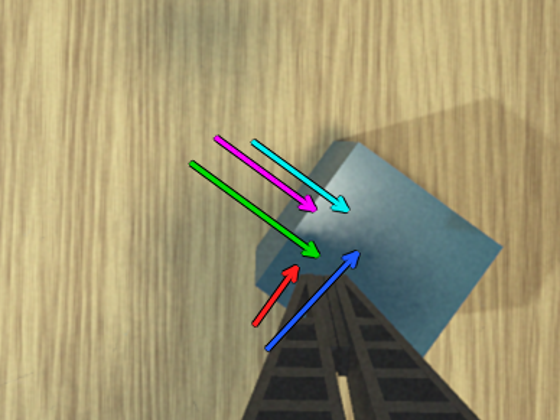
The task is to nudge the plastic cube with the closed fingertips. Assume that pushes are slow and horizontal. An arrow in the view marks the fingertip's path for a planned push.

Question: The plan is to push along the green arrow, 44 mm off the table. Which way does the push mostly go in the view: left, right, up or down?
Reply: right

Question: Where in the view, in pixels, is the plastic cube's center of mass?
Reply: (361, 247)

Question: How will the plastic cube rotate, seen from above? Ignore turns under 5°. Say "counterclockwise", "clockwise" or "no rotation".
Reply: counterclockwise
